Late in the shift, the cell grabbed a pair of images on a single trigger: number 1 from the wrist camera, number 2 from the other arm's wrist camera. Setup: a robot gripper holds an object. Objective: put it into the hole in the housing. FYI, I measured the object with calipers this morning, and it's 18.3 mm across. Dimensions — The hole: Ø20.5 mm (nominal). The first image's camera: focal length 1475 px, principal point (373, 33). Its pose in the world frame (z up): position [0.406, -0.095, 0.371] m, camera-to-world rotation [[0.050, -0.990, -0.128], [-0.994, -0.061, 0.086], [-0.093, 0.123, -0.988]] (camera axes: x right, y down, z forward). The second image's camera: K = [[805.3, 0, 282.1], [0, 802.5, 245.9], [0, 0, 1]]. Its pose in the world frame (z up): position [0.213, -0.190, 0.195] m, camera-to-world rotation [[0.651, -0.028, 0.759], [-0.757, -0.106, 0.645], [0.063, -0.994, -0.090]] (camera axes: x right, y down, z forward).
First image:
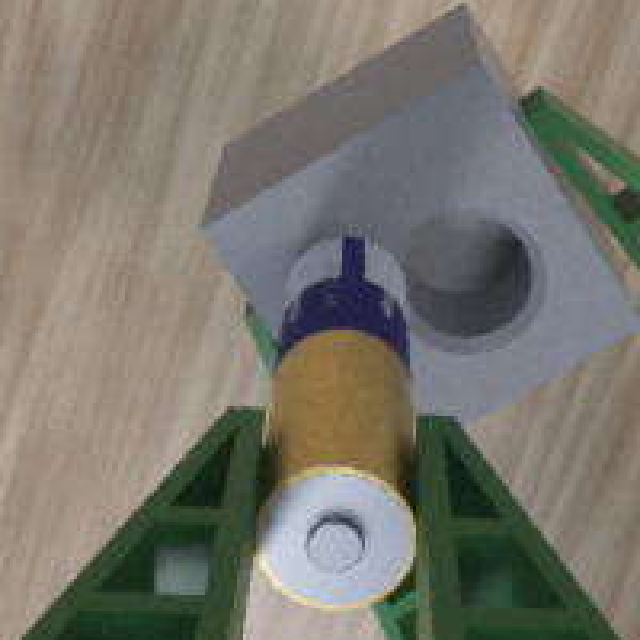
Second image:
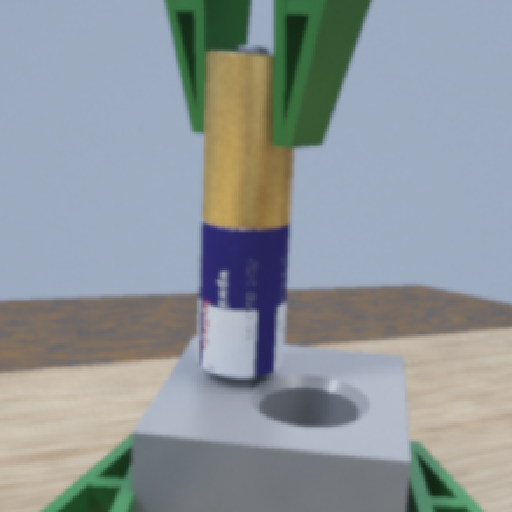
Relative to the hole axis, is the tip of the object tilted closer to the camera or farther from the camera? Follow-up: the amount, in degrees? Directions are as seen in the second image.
0 degrees
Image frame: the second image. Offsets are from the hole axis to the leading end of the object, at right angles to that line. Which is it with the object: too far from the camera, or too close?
Too far from the camera, 11.3 mm.
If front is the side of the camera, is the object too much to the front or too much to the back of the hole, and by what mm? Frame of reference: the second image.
Too much to the back, 11.3 mm.
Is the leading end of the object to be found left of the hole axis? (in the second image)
Yes
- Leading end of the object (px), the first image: (346, 291)
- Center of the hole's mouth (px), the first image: (468, 282)
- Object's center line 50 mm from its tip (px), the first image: (338, 467)
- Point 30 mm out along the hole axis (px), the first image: (481, 374)
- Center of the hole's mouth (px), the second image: (309, 399)
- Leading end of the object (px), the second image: (239, 361)
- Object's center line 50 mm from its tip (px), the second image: (250, 129)
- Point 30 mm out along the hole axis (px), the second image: (319, 257)
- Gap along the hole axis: 2.7 mm
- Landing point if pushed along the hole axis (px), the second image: (239, 373)
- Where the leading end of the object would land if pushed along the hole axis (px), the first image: (346, 284)
